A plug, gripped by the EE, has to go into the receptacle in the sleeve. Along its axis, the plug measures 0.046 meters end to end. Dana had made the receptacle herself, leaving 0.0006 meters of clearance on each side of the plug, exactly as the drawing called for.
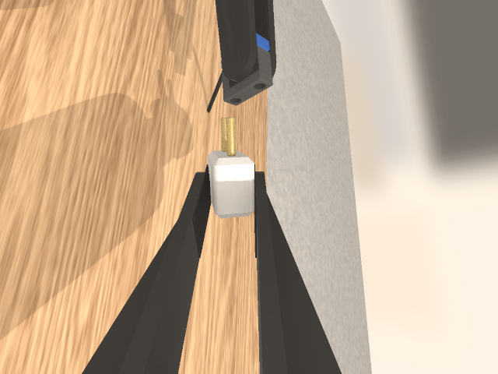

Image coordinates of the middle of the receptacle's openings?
(247, 94)

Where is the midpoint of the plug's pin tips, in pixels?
(227, 117)

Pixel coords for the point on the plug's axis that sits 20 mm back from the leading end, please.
(228, 158)

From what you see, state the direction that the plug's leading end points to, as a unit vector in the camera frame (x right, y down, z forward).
[-0.01, -0.97, -0.24]

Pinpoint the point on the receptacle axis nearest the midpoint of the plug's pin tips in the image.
(249, 125)

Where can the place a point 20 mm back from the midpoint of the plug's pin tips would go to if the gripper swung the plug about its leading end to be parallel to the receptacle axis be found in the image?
(230, 157)

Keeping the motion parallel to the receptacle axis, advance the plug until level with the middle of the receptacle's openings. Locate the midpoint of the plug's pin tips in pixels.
(225, 83)

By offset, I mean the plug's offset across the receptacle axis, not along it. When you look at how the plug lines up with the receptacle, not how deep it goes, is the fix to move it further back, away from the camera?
Yes

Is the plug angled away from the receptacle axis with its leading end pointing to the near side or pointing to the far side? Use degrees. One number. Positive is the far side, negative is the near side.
-22.9

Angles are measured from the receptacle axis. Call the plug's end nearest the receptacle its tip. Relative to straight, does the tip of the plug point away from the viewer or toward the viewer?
toward

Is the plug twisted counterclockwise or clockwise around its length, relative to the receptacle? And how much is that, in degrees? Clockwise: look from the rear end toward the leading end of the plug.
32.5° counterclockwise

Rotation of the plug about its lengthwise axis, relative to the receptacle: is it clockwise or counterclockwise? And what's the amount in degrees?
32.5° counterclockwise

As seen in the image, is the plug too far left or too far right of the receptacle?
Too far left

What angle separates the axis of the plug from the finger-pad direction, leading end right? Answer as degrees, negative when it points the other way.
-0.1

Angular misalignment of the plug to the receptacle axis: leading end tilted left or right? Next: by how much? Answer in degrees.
3.1° right

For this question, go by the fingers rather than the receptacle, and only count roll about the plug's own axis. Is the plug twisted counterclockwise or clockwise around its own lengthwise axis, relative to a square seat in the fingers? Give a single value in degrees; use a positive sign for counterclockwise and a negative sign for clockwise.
-13.0

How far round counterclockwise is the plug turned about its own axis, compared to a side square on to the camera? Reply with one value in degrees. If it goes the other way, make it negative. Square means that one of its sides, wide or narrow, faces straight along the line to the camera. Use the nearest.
-8.2

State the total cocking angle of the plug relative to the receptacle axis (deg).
23.1
